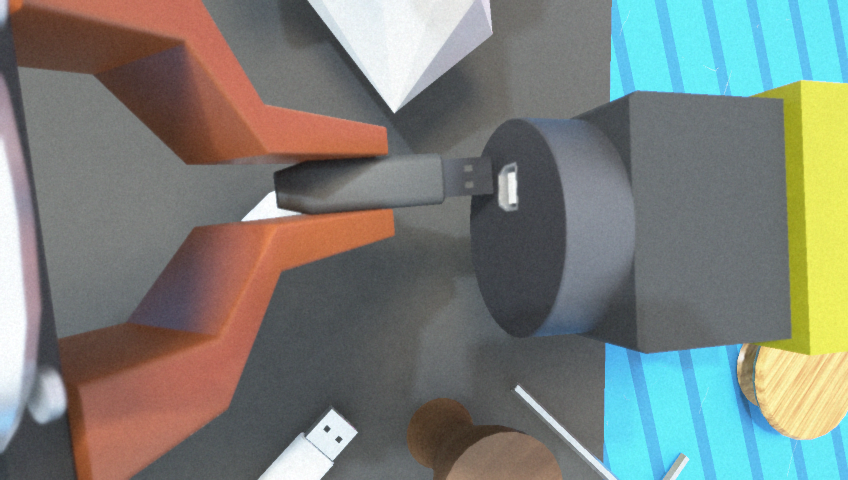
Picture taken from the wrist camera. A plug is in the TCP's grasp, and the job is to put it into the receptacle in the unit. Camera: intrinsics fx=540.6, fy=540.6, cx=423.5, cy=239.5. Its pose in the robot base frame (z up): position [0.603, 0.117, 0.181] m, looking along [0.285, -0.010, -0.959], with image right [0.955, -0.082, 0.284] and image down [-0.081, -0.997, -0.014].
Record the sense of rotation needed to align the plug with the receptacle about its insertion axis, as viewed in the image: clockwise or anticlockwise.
anticlockwise
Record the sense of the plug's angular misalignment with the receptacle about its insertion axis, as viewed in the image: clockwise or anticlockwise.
clockwise
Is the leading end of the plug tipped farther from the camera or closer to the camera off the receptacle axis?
Farther
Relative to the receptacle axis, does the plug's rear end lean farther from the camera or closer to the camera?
Closer
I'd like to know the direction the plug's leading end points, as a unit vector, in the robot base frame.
[1.00, 0.02, -0.03]
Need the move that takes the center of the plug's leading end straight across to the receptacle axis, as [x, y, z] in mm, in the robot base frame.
[-0.2, -3.6, 7.6]
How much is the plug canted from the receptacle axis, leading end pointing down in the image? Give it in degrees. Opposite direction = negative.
-4
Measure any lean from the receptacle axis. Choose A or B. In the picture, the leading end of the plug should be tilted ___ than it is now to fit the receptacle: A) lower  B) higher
A
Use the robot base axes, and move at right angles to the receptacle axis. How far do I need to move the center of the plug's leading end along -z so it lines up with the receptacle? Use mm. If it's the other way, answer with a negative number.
-8
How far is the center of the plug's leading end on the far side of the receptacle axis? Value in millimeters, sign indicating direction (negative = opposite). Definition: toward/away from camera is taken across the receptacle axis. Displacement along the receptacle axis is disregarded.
8
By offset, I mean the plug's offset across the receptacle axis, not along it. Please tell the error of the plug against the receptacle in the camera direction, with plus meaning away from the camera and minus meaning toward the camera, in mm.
+8 mm
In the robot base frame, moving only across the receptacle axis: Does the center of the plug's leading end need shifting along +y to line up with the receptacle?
No
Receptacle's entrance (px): (507, 188)
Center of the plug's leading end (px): (485, 175)
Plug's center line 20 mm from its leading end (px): (399, 181)
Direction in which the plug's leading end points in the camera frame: [0.94, -0.10, 0.32]
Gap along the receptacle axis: 2 mm
